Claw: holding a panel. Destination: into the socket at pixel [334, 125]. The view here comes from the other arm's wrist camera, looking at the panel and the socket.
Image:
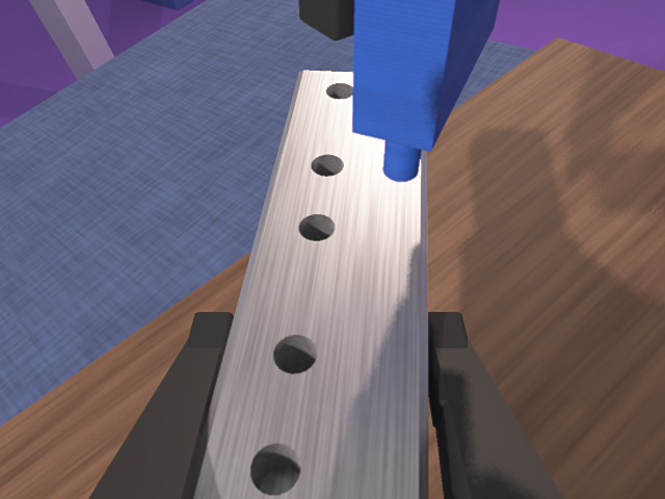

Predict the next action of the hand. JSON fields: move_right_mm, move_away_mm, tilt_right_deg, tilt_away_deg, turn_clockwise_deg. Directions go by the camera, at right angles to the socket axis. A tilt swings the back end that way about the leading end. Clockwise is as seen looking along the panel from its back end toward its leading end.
{"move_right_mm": -19.0, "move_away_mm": 21.8, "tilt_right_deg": 0, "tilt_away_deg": -4, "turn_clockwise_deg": -17}
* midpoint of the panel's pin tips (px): (424, 129)
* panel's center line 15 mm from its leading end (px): (434, 53)
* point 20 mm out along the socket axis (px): (333, 48)
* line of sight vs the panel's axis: 56.7°
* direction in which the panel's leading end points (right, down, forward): [0.00, 0.69, 0.72]
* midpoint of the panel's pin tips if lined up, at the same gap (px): (333, 63)
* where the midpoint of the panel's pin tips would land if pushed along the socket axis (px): (415, 192)
